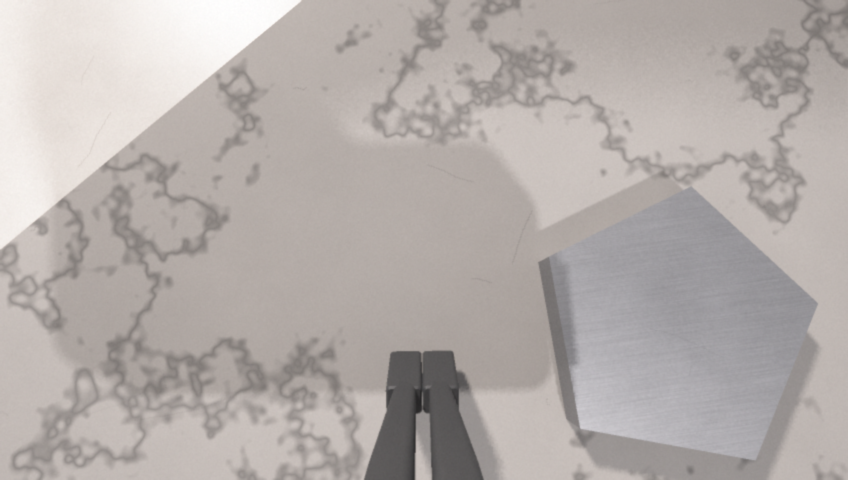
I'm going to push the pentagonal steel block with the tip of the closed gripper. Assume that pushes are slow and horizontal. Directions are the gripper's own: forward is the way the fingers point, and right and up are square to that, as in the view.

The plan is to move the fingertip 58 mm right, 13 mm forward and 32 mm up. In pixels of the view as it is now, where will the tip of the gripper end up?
[618, 238]

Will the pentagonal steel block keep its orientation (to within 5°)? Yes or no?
No

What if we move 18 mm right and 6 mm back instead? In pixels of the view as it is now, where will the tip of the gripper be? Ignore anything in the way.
[488, 371]
